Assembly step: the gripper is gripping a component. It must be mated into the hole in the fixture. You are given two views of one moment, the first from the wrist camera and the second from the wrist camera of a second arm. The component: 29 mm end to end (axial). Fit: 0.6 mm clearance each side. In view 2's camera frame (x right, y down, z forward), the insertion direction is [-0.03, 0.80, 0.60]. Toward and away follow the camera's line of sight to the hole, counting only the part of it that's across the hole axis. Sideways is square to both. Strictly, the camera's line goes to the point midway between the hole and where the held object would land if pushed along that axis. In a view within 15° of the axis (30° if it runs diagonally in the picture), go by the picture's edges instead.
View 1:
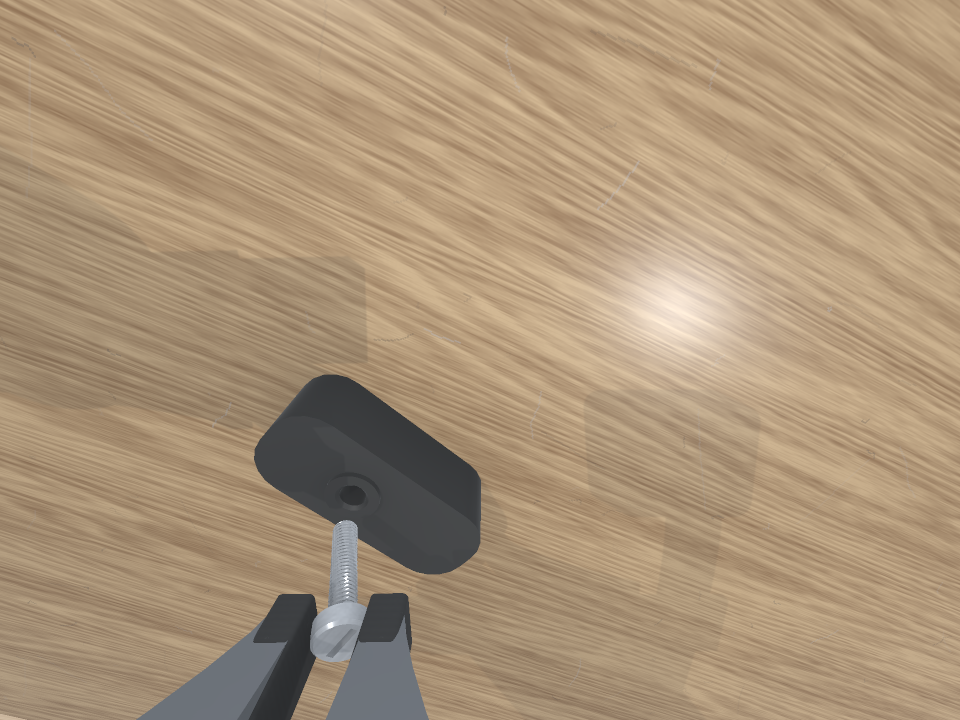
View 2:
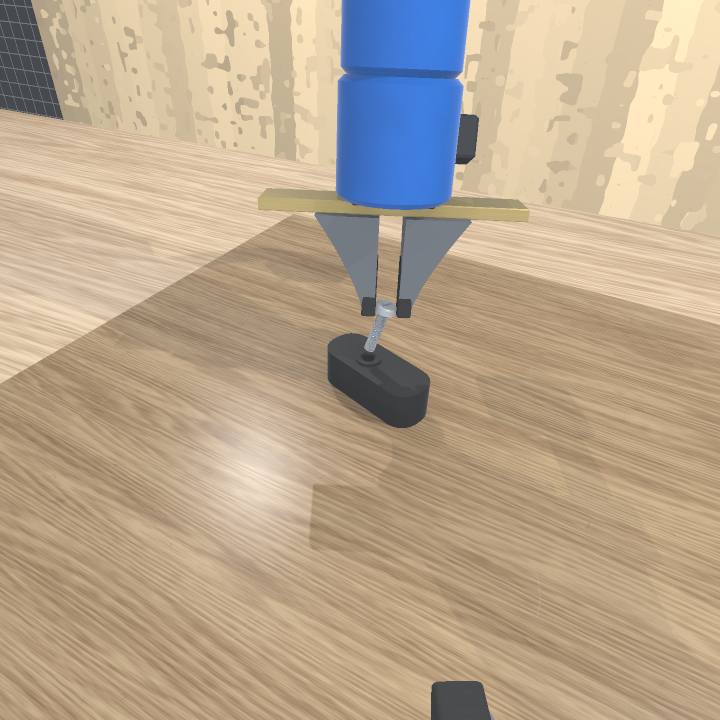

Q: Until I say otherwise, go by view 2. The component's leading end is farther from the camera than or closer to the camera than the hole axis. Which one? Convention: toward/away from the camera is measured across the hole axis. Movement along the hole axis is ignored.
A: closer
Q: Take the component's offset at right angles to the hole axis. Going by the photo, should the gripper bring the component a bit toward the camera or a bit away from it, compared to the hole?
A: A bit away from the camera, 2.9 mm.
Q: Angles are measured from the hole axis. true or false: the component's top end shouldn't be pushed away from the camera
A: true
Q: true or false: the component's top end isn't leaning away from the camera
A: false
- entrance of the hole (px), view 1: (351, 498)
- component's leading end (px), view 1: (345, 528)
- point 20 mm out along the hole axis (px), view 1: (325, 563)
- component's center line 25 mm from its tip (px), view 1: (342, 621)
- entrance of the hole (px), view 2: (368, 356)
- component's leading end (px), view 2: (369, 348)
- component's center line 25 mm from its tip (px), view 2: (384, 311)
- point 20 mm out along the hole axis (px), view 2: (369, 327)
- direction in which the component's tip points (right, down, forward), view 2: [-0.31, 0.77, 0.56]
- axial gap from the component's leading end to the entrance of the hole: 7.7 mm
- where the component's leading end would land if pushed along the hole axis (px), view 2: (368, 359)
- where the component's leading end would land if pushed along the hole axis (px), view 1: (354, 506)
